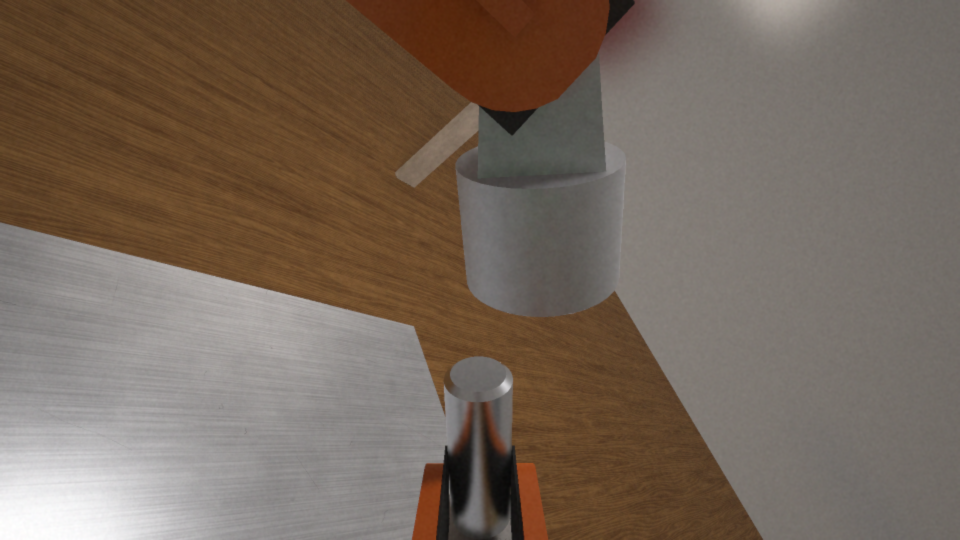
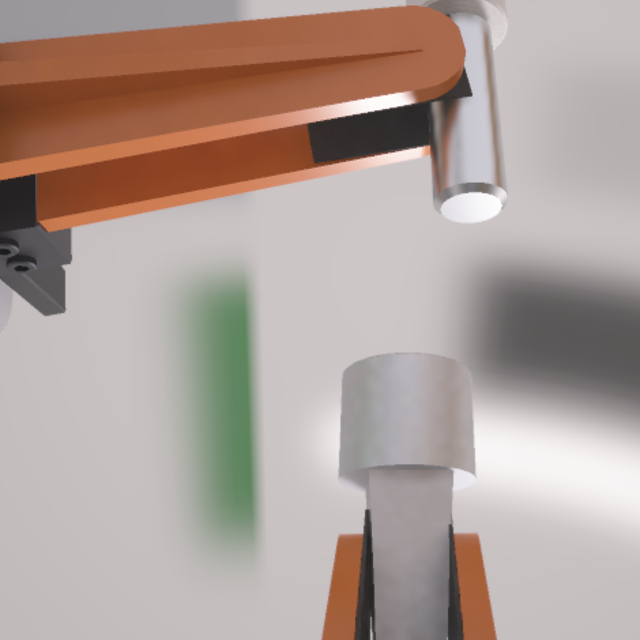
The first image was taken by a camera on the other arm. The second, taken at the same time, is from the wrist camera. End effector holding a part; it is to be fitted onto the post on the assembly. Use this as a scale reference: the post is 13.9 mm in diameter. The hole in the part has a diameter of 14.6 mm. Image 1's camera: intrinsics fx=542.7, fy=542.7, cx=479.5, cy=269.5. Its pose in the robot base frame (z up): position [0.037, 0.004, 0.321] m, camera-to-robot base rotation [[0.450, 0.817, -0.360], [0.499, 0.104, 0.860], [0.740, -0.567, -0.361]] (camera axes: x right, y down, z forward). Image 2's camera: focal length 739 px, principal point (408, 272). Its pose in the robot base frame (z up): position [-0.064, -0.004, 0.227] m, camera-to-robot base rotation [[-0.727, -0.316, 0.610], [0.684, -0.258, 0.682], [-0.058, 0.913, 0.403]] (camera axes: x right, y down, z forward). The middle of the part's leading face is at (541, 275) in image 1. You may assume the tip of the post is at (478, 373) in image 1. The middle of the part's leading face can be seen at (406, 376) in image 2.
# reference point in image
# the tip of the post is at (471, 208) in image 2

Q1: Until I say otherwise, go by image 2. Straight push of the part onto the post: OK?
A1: Not yet. Swing the part's rear end 4° away from the camera, pivoting on its leading end. Shift the part 13.3 mm right and 9.2 mm toward the camera. Then push it straight on.
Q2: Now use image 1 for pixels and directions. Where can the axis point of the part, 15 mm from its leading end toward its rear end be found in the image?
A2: (539, 183)
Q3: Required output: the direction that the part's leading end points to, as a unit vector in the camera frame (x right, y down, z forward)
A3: [0.07, 0.87, 0.49]
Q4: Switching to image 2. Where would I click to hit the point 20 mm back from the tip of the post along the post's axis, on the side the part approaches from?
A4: (478, 309)
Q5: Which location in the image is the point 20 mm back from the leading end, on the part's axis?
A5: (407, 489)
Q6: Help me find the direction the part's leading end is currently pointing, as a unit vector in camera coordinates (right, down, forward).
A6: [-0.01, -0.88, 0.47]
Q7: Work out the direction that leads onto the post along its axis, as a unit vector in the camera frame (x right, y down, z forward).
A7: [-0.03, -0.91, 0.42]
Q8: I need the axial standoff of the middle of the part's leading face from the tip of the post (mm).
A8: 28.6
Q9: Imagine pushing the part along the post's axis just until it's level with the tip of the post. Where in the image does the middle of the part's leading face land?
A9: (402, 235)
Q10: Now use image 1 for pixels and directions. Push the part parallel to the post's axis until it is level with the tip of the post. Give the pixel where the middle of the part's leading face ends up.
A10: (535, 416)
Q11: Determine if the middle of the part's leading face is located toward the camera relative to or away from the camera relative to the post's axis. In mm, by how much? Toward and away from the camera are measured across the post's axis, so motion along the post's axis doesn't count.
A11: 12.0 mm toward
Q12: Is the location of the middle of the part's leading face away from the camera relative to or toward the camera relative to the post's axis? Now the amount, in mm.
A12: 12.0 mm toward
